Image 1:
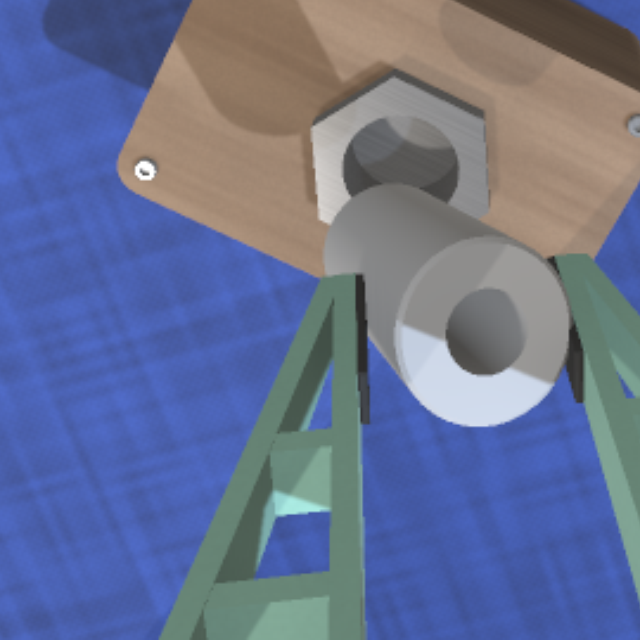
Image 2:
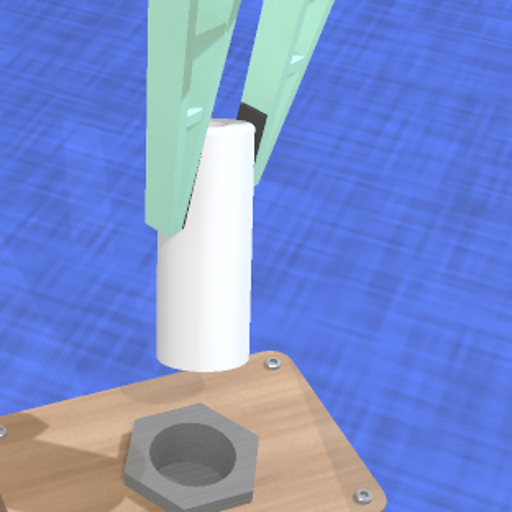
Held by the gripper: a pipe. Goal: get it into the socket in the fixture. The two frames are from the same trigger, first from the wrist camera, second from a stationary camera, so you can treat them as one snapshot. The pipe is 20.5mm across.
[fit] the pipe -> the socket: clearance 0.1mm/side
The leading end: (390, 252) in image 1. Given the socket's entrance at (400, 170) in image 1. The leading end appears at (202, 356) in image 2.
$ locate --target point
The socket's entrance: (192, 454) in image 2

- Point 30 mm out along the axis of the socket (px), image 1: (385, 254)
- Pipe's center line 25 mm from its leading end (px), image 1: (429, 284)
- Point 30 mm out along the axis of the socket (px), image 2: (202, 362)
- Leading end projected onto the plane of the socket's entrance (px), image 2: (192, 450)
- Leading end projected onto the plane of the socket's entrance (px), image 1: (405, 166)

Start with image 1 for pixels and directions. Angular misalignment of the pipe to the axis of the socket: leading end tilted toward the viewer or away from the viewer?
Away

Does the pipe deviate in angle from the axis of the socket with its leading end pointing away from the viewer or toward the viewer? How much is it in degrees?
Away, 21°

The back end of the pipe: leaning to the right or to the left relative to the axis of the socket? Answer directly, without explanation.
Right

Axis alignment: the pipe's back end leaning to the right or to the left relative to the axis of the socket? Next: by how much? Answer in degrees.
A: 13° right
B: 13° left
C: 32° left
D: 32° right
A

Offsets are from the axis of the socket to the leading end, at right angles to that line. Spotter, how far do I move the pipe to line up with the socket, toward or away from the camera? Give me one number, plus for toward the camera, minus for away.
-1 mm

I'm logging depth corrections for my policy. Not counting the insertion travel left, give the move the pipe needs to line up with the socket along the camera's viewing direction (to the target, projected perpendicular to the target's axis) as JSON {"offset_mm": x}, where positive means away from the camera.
{"offset_mm": 1}
